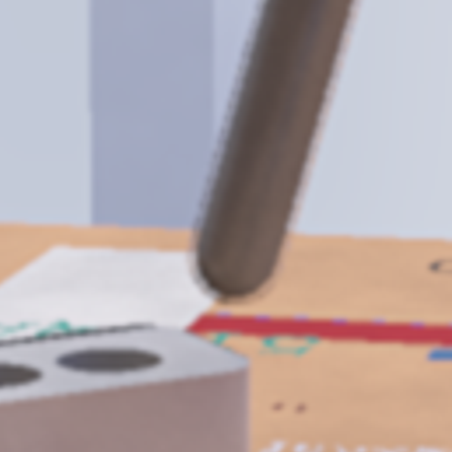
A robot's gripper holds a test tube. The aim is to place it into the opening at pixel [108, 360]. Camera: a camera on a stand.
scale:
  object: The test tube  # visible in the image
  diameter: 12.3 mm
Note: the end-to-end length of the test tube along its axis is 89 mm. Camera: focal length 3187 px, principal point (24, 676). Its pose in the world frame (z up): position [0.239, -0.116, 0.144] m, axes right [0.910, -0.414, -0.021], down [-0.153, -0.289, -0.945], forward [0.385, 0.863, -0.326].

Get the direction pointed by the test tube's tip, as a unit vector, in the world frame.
[-0.23, 0.14, -0.96]

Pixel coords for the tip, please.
(223, 301)

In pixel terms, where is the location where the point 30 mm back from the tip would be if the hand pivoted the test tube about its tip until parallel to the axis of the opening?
(222, 62)

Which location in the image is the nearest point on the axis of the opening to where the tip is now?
(107, 287)

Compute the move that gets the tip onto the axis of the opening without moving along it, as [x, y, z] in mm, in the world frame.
[-8.9, 14.9, 0.0]

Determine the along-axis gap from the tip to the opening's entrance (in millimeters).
10 mm

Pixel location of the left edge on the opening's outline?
(55, 360)

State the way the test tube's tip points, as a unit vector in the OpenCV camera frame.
[-0.25, 0.90, 0.35]

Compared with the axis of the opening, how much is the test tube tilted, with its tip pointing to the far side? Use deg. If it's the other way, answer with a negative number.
2

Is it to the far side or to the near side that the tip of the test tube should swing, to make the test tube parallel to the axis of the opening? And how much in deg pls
near side, 2°

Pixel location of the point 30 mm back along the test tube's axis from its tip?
(289, 71)

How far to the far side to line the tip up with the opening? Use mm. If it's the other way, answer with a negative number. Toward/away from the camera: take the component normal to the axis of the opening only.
9

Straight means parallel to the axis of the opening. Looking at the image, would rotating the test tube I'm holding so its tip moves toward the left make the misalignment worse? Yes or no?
Yes

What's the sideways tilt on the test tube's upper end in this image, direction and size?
Right, 16°

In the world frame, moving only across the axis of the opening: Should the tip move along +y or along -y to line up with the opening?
+y

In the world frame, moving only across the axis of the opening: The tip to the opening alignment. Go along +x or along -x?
-x

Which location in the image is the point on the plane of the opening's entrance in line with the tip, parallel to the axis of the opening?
(223, 376)
